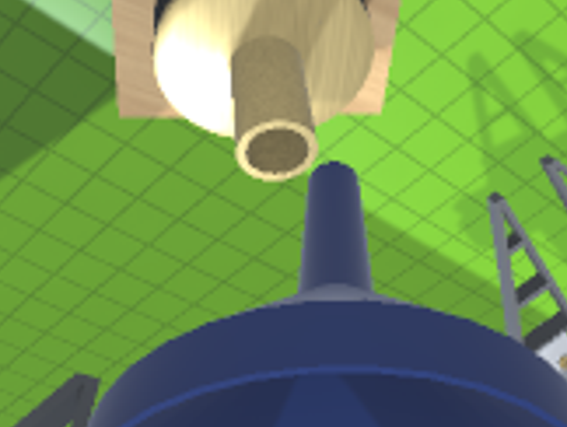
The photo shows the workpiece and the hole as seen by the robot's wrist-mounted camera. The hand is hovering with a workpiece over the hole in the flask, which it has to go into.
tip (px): x=333, y=183
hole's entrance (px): x=277, y=151
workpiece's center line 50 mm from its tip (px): x=336, y=349
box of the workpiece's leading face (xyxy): [308, 161, 359, 205]
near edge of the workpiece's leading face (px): x=331, y=161
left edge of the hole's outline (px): x=245, y=156
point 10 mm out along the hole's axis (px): x=281, y=184
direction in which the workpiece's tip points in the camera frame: [0.01, -0.37, 0.93]
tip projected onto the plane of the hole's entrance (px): x=320, y=116
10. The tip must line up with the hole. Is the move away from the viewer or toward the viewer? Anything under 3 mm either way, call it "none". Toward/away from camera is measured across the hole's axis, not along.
away
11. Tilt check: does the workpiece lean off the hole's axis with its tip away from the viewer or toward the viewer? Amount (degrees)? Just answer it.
away, 18°
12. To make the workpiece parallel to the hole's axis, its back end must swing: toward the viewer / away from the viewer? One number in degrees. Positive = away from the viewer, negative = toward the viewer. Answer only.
18
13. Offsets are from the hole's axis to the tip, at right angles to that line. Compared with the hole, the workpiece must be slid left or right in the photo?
Left
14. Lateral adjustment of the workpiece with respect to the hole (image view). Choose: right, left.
Left
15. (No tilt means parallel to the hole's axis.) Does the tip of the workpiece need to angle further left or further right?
Further left
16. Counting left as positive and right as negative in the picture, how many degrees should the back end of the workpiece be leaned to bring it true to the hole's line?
-6°
